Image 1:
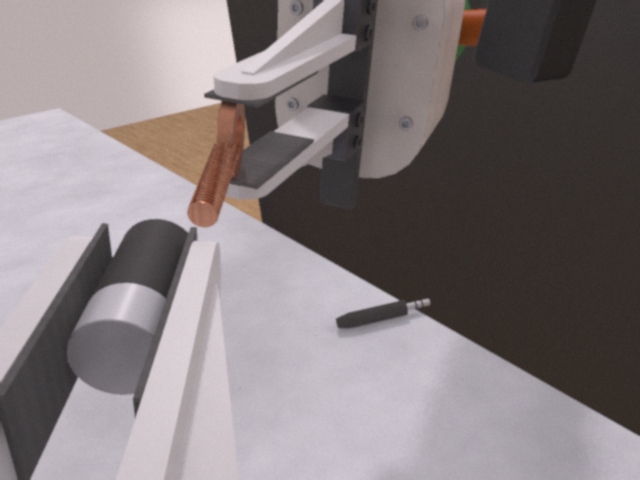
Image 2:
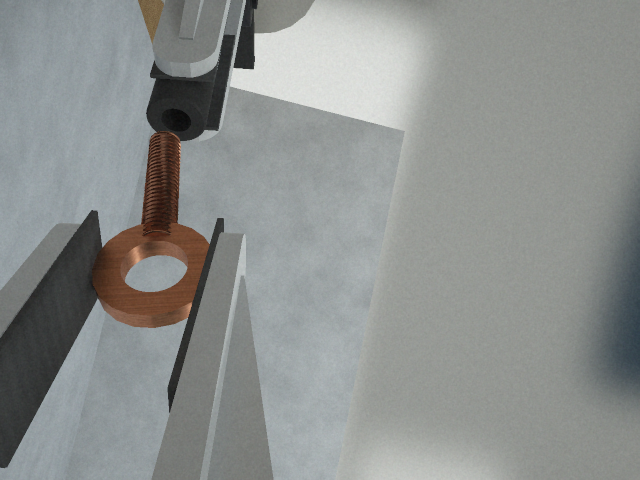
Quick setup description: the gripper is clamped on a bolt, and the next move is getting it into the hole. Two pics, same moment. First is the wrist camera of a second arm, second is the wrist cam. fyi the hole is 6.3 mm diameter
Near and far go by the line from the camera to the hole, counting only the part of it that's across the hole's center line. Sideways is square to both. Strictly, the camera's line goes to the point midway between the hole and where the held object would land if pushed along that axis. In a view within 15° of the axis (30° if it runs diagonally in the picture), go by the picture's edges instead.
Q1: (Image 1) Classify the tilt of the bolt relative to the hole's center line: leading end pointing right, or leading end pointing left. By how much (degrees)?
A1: Left, 1.3°

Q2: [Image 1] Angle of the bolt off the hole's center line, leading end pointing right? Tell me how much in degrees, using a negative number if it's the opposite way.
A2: -1.3

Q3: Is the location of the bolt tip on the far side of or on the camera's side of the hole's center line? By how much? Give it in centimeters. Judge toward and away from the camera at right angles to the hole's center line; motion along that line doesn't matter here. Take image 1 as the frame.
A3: Camera's side, 0.2 cm

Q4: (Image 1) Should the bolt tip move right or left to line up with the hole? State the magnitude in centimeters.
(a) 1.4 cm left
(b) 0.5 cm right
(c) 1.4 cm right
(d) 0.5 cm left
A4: d

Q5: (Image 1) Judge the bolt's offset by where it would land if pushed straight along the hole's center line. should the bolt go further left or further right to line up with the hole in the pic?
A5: further left

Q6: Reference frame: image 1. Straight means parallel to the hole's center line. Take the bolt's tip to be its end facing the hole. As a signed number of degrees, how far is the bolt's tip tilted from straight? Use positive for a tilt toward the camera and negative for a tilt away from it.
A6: -9.0°

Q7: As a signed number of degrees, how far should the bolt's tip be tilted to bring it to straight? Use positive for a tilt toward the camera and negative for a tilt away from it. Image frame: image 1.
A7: +9.0°

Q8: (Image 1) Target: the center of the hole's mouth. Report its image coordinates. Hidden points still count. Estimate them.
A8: (160, 250)

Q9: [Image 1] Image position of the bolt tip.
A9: (202, 215)

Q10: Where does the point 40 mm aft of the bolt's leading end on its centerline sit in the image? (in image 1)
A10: (236, 121)

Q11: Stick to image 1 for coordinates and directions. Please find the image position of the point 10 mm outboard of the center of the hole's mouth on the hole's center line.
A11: (171, 223)

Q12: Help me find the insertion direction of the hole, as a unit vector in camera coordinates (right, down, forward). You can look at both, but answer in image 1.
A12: [0.03, 0.49, -0.87]

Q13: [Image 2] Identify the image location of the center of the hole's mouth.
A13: (176, 120)

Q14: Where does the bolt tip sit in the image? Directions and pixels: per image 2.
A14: (165, 142)

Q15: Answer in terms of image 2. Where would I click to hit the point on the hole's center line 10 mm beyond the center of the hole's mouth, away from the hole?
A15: (167, 153)

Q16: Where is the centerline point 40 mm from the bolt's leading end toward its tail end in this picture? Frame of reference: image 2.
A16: (153, 316)

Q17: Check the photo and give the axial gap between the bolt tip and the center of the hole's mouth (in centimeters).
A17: 1.2 cm

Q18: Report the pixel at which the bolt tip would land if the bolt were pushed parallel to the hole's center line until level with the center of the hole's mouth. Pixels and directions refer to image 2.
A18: (176, 100)

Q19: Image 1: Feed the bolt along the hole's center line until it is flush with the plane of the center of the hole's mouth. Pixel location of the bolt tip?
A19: (191, 248)

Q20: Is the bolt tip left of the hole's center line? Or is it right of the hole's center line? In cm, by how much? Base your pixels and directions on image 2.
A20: Left, 0.1 cm

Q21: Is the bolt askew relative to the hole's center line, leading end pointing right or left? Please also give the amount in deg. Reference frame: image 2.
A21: Left, 6.4°

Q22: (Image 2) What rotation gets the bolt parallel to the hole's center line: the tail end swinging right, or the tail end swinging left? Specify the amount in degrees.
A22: Left, 6.4°
